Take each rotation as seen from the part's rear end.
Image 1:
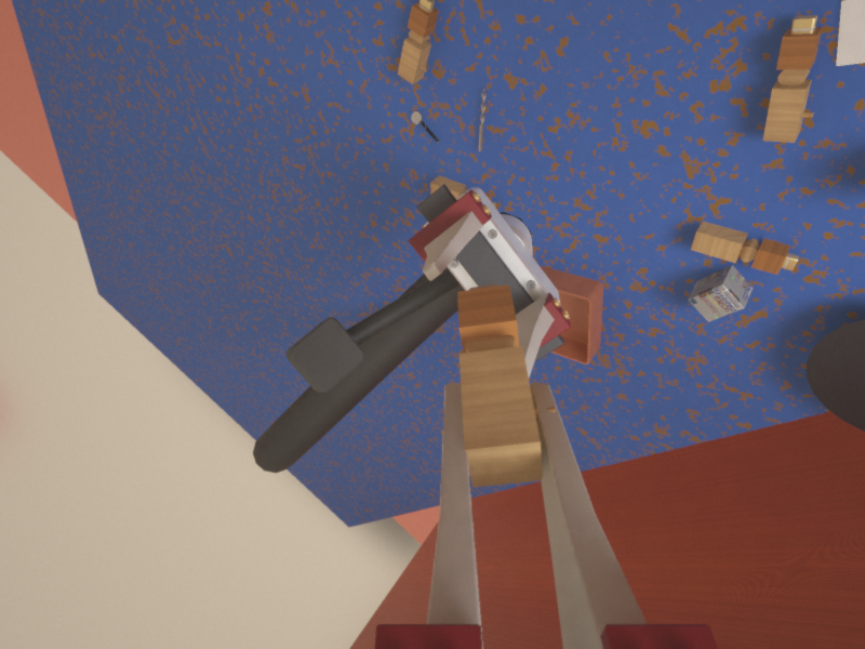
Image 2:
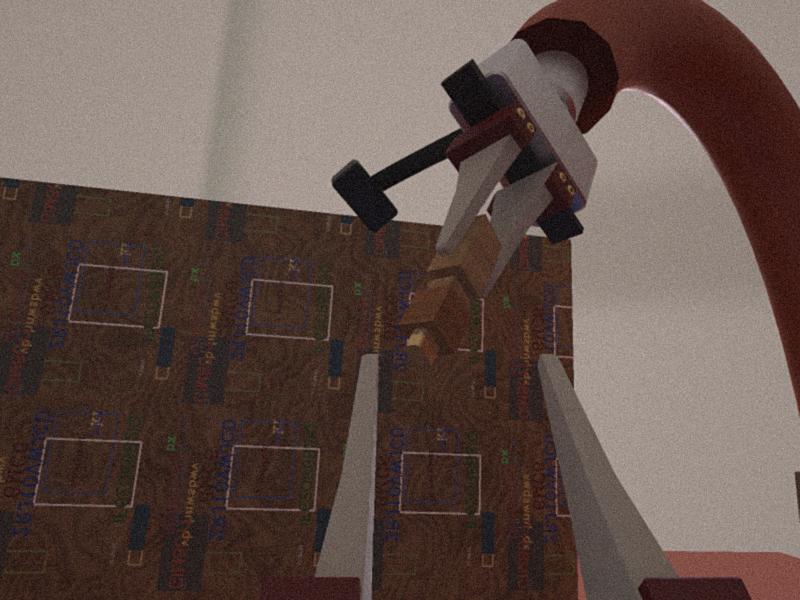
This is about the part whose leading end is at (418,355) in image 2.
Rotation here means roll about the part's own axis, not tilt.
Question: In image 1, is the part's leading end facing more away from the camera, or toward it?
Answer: away

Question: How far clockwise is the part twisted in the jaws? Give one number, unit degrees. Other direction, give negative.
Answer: -10
